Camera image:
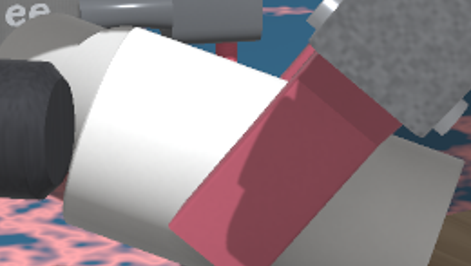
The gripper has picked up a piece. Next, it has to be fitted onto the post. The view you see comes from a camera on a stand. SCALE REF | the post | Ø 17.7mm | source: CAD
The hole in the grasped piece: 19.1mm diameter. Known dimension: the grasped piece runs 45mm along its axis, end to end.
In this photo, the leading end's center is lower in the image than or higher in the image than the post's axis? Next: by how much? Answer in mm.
Higher, 1.2 mm

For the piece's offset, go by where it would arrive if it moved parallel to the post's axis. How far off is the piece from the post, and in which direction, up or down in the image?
1.2 mm up

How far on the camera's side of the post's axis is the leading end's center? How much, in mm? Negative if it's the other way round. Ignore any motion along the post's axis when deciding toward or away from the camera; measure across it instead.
-3.0

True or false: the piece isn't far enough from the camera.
False

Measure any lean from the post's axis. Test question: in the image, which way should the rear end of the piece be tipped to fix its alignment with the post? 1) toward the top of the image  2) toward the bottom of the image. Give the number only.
1

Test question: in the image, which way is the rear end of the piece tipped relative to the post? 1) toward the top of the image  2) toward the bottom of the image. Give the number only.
2

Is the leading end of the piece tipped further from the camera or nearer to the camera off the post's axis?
Nearer

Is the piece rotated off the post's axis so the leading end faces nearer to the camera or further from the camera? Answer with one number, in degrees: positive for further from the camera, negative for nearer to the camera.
-6

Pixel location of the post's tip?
[59, 131]

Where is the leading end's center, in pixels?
[101, 125]

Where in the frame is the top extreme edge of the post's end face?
[62, 78]

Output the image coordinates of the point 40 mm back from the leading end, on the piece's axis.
[396, 231]

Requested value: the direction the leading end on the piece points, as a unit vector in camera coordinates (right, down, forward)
[-0.94, -0.34, -0.02]

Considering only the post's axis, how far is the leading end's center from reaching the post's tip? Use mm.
4.5 mm

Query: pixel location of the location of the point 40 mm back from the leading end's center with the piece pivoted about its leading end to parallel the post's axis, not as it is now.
[411, 143]

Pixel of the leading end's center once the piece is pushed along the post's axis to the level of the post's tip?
[67, 122]
